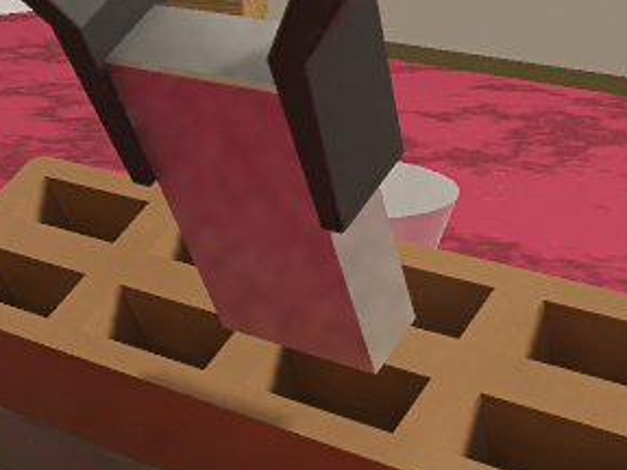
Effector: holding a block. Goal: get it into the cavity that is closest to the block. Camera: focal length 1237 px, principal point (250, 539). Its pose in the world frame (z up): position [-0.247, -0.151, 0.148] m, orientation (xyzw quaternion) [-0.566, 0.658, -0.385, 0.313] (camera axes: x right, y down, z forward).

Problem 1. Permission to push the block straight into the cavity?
Yes. It's lined up and straight, so slide it straight in.
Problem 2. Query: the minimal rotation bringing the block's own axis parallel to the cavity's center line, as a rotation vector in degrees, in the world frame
[1, 1, 0]
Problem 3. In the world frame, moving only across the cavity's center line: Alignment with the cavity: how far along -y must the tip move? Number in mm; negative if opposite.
-0.1
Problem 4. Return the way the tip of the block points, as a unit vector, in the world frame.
[0.34, -0.37, -0.86]
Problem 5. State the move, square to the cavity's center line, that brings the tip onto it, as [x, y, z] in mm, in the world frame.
[0.1, 0.1, 0.0]
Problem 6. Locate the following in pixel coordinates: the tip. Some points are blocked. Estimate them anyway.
(317, 325)
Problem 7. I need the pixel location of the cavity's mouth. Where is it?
(335, 381)
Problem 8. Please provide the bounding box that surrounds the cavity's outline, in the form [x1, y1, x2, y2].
[243, 333, 431, 433]
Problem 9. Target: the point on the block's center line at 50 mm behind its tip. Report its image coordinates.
(233, 93)
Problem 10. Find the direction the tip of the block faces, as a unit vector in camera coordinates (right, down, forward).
[0.29, 0.55, 0.79]
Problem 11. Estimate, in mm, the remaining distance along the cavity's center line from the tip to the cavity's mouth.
14.9 mm
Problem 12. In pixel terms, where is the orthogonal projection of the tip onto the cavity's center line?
(316, 325)
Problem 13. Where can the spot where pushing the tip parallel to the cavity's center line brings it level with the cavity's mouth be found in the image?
(336, 380)
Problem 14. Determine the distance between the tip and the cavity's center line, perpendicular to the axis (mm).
0.2 mm
